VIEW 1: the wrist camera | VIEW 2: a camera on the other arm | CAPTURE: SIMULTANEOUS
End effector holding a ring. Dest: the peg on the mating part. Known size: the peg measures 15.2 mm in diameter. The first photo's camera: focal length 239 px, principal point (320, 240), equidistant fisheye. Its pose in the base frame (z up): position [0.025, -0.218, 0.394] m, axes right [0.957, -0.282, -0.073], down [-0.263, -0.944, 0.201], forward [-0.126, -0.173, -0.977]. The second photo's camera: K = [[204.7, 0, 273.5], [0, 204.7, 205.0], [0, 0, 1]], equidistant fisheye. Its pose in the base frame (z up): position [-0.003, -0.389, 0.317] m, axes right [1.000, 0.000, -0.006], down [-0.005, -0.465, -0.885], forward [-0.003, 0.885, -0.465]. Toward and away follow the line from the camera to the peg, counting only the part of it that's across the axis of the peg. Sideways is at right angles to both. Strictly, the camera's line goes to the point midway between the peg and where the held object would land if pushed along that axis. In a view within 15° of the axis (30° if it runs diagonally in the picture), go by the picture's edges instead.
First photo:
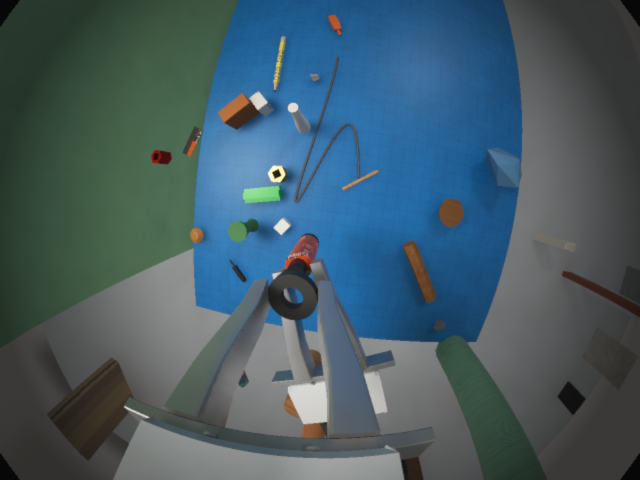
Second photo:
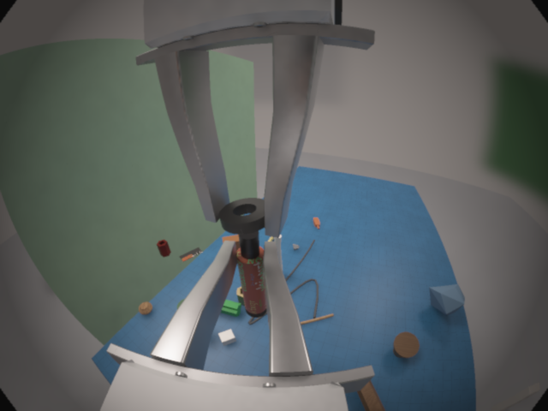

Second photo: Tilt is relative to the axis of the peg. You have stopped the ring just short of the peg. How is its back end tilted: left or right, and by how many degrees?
Left, 5°
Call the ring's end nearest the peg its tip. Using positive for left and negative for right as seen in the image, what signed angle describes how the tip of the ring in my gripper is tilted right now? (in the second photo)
-5°
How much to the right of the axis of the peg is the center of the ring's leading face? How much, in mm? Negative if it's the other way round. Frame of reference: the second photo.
-1
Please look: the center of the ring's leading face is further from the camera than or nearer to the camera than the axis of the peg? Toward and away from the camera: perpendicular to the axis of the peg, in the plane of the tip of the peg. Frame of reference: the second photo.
nearer
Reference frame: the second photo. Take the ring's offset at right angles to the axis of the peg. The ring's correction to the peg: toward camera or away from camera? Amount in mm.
Away from camera, 7 mm.
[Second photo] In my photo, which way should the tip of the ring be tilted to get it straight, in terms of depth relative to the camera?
Away from the camera
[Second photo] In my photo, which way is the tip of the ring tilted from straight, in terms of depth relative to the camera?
Toward the camera
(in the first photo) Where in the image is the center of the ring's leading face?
(294, 293)
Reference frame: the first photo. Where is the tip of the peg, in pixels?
(294, 275)
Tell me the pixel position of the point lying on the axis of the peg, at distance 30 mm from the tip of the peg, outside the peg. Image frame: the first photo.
(286, 293)
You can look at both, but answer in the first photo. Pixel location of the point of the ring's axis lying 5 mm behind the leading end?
(292, 296)
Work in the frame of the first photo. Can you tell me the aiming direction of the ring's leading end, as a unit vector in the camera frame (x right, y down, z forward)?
[0.16, -0.22, 0.96]
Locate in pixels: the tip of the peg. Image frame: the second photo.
(248, 232)
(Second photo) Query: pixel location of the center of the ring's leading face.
(246, 219)
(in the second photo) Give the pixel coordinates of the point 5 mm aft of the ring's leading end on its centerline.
(245, 213)
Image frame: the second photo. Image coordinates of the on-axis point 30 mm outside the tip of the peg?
(245, 196)
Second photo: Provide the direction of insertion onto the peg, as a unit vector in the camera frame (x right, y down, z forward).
[0.00, 0.87, 0.49]
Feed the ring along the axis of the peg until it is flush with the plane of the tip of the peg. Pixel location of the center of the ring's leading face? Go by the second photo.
(248, 239)
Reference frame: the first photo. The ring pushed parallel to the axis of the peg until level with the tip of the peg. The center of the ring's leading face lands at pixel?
(298, 284)
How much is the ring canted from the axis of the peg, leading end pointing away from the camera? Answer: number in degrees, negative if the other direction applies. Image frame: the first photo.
-2
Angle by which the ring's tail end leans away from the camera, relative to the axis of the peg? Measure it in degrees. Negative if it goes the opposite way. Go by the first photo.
2
